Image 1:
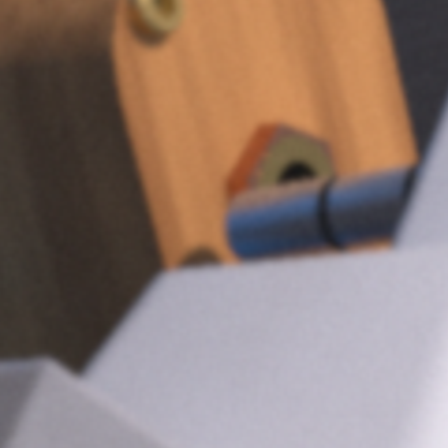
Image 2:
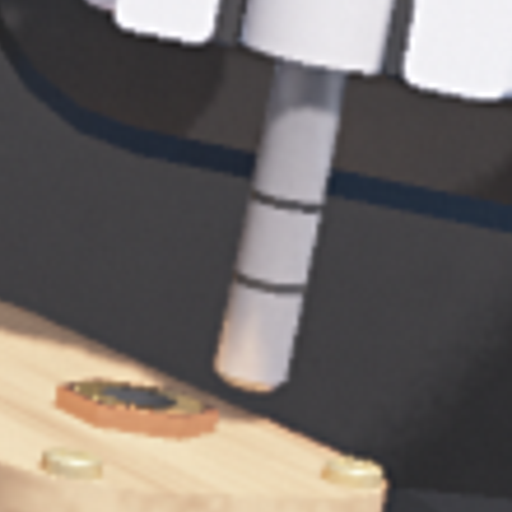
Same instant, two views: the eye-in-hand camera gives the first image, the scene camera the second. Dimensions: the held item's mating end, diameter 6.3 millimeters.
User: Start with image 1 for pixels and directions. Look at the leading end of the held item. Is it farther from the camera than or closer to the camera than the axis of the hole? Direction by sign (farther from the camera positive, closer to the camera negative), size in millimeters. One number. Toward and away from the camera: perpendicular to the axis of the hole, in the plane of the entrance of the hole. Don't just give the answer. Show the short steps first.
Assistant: Image 1: tip at (241, 231), hole at (299, 198)
Image 2: tip at (248, 382), hole at (138, 397)
Let g be the gap along the axis, d the offset away from image 1's camera, and s the offset downward in image 1
s ≈ 2.3 mm
In image 1 it looks -4.5 mm out along the axis: 0.83 g + 0.56 d - 0.01 s = -4.5
In image 2 it looks 9.5 mm across the axis (right is positive): -0.95 d - 0.31 s = 9.5
Solving: g = 1.9 mm, d = -10.8 mm
Final answer: -10.8
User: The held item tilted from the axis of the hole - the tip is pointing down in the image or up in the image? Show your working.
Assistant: Tip at (241, 231)
10 mm back along its center line: (351, 212)
If it were straight, that would be at (353, 220)
The difference has a component of 7.5 px up in the image
At about 12.19 px/mm, that's 7.5 / 12.19 = 0.6 mm
Its rear end leans asin(0.6 / 10) = 3° that way, so its tip points down in the image
Final answer: down
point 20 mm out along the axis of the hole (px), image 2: (175, 173)
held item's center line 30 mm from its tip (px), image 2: (315, 53)
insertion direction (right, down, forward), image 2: [-0.16, 0.96, 0.23]
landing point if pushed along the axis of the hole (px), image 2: (244, 403)
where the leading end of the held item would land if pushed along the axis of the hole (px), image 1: (220, 233)
